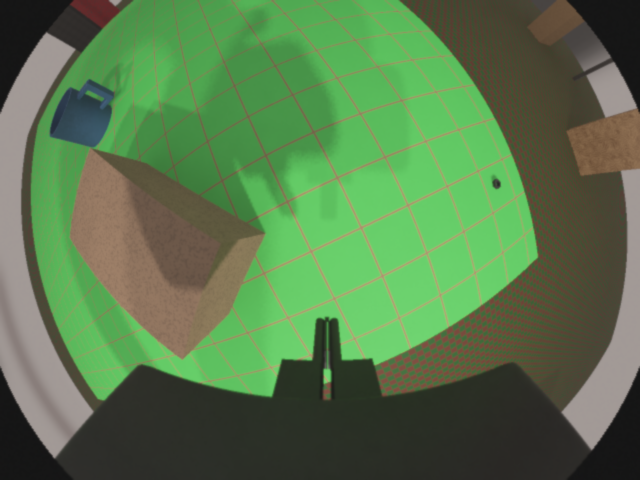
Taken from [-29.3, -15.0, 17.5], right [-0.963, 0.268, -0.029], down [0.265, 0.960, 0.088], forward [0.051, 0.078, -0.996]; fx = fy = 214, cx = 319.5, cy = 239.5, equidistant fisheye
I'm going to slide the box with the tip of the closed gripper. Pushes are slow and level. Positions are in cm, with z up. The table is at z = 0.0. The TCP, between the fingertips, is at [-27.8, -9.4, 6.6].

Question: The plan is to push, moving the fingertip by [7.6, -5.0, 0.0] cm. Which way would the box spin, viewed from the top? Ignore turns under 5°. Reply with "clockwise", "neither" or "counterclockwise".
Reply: neither

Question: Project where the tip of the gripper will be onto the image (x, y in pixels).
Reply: [185, 272]
